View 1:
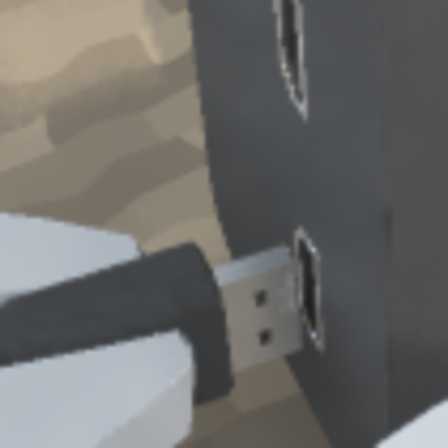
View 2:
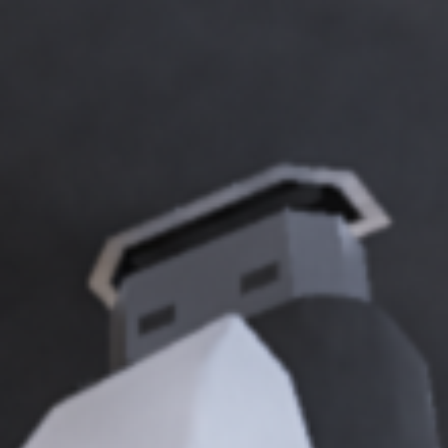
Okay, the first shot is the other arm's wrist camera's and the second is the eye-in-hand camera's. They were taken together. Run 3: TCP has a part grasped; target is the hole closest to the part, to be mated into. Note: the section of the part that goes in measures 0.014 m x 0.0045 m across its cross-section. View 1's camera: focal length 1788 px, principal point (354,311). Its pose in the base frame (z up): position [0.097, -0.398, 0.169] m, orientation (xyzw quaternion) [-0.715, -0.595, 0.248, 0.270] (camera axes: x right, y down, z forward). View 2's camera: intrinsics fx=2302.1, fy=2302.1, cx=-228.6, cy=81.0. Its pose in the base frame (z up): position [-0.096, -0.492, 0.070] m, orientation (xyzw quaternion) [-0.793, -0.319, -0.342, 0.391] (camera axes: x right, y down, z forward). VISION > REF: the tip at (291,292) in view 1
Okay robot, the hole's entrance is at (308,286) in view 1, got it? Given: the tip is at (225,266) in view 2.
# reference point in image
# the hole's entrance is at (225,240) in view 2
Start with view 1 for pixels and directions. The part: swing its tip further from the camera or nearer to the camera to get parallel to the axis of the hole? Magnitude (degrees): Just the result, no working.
0°
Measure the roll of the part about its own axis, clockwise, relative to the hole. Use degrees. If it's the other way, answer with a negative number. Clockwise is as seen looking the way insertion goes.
0
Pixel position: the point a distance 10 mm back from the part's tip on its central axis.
(206,320)
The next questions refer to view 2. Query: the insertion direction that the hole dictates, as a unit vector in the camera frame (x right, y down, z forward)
[0.10, -0.65, 0.75]
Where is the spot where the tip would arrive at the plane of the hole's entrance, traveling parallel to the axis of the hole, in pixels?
(223,240)
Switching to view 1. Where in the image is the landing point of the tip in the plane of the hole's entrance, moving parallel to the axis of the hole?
(308,286)
